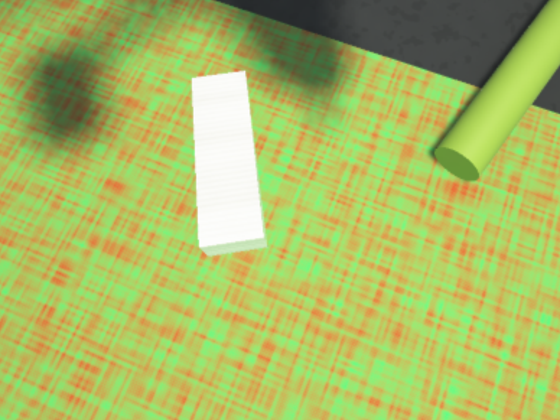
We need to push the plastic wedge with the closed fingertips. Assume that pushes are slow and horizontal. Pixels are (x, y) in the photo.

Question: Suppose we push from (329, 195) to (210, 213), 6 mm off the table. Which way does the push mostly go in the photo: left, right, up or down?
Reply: left

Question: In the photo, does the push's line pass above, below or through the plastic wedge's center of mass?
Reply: Below it

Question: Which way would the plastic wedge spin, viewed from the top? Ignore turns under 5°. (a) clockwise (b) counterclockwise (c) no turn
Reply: a
